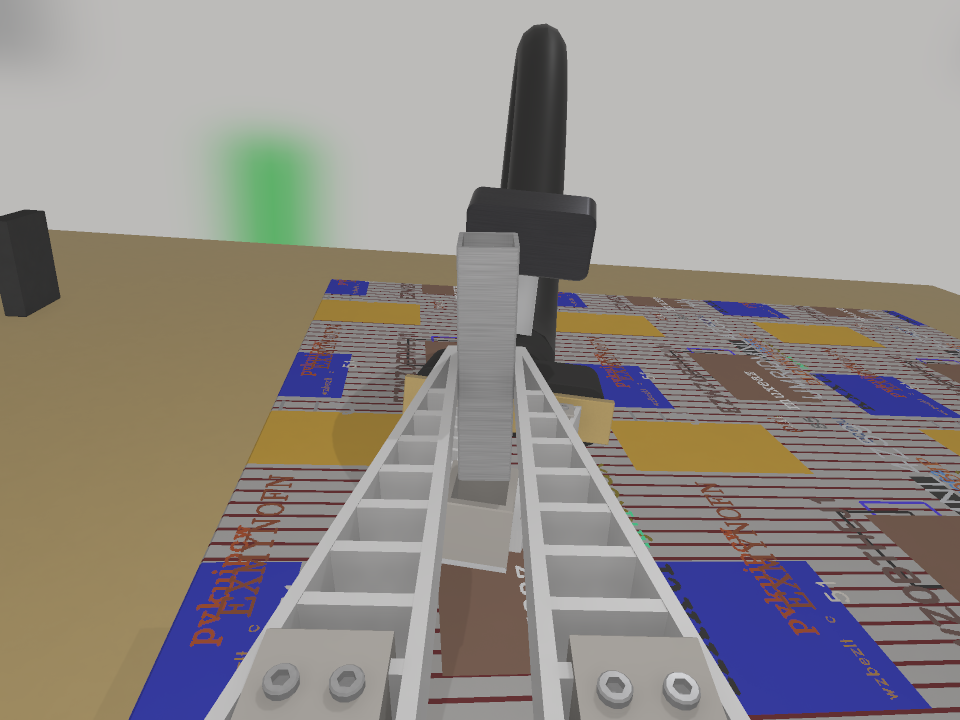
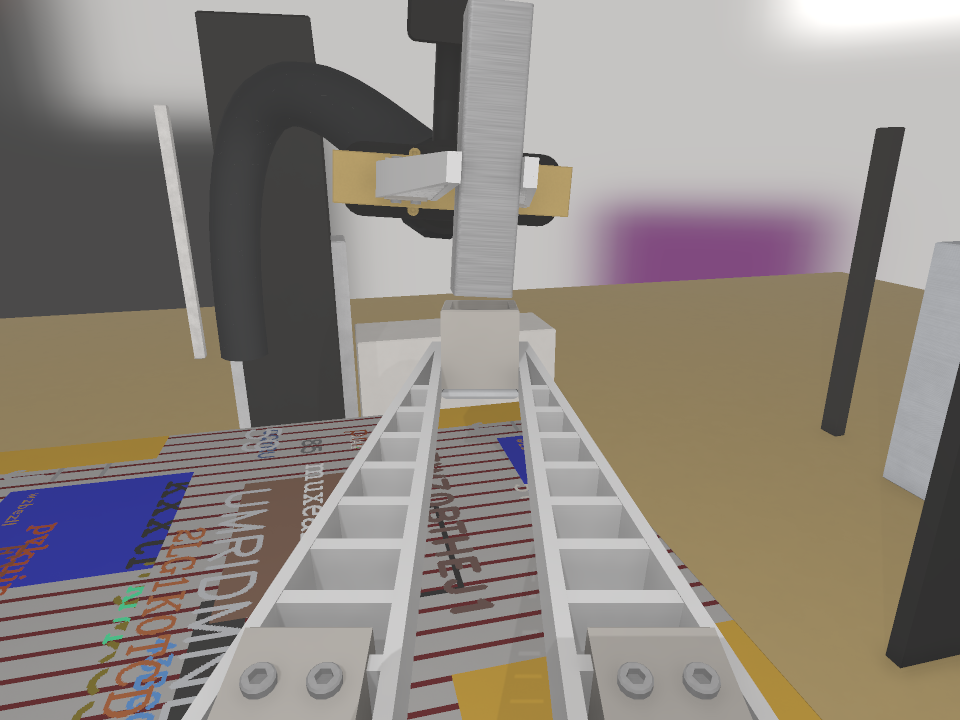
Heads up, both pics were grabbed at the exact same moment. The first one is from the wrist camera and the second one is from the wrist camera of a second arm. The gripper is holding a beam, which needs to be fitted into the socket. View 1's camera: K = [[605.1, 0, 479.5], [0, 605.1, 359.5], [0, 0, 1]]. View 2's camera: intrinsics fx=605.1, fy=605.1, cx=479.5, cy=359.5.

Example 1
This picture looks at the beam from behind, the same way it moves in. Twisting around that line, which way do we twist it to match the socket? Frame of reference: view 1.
Clockwise.
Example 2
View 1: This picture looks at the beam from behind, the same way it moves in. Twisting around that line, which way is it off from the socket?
Counterclockwise.
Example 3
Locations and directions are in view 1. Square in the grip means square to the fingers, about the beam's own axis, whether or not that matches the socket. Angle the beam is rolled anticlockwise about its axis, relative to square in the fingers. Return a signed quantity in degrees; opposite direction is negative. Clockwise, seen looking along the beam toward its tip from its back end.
0
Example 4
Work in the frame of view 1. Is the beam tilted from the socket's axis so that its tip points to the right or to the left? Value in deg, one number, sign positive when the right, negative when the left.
+3
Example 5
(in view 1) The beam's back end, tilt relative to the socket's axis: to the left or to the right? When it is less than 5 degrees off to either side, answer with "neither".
neither
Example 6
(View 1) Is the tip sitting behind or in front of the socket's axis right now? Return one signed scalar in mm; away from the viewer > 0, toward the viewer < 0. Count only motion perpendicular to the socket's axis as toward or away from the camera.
+4
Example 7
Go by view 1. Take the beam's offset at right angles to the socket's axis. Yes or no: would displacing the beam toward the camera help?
Yes
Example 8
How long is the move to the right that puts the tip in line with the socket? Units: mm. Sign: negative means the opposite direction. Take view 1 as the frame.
0
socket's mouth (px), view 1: [481, 484]
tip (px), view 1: [484, 465]
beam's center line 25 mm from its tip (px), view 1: [485, 390]
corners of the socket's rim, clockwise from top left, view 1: [459, 464], [510, 471], [505, 505], [450, 497]
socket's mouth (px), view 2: [479, 304]
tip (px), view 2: [480, 292]
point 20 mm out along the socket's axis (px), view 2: [479, 229]
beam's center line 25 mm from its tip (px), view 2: [486, 195]
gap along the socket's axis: 4 mm
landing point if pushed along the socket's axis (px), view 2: [480, 307]
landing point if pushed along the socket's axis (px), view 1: [483, 475]
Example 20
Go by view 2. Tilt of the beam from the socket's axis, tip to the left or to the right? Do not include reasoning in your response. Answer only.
left
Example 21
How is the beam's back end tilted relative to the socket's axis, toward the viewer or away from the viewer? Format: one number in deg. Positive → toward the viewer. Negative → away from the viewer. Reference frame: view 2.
+1
